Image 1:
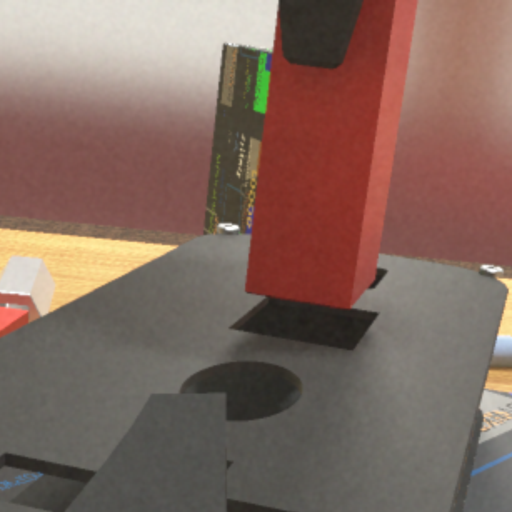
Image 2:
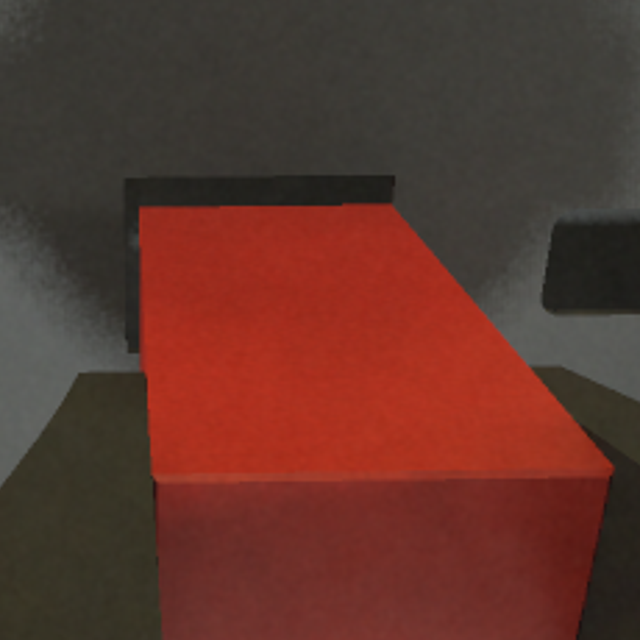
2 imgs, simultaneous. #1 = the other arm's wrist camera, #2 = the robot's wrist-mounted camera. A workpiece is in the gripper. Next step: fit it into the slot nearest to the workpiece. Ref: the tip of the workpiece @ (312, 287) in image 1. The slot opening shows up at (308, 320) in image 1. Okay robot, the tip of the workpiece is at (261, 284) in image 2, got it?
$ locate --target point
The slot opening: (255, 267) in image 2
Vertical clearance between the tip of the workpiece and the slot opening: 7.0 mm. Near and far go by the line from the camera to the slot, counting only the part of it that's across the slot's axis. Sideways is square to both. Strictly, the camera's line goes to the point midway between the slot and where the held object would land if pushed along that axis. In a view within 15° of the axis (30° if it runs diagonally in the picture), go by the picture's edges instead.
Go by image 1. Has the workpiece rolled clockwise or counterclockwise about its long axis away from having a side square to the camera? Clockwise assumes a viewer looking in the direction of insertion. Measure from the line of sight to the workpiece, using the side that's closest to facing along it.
Clockwise
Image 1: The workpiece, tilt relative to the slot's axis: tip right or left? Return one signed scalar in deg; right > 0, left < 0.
0
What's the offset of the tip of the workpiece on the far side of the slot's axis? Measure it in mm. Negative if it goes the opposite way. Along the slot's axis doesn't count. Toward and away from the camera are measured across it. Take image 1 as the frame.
0.0
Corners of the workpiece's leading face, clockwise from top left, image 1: (247, 293), (281, 266), (372, 281), (347, 310)
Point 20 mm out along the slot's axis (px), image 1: (321, 223)
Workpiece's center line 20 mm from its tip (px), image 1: (326, 188)
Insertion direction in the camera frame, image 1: [-0.11, 0.93, 0.34]
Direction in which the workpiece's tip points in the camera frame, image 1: [-0.11, 0.93, 0.34]
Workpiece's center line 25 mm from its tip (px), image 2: (287, 358)
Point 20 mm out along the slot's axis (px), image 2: (274, 319)
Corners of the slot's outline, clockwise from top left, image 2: (123, 177), (395, 174), (378, 350), (126, 353)
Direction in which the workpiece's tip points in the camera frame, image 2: [-0.01, -0.44, 0.90]
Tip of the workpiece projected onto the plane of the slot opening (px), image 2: (255, 267)
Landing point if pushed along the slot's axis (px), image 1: (308, 320)
